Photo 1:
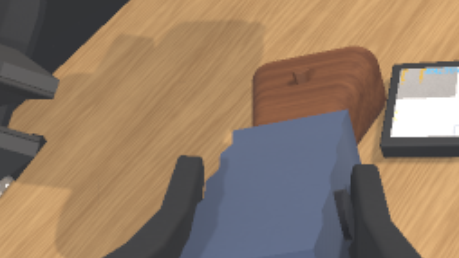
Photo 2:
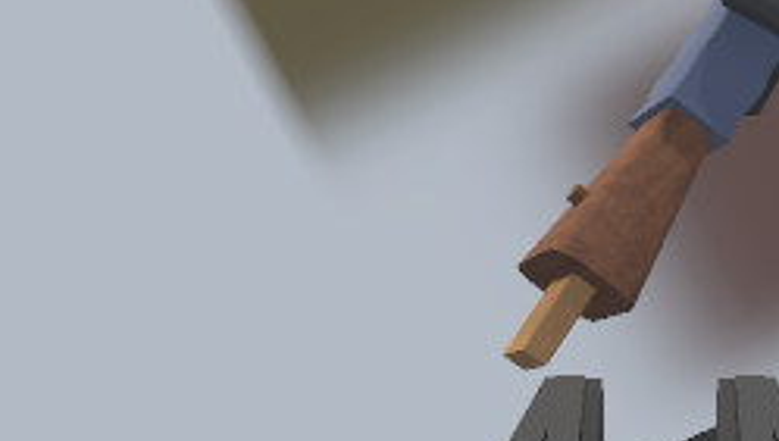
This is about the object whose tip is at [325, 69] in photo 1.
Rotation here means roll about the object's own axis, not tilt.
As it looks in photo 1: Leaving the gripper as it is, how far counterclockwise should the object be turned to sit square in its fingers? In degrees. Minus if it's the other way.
-17

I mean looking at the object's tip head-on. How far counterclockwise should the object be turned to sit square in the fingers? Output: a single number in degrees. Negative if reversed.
17
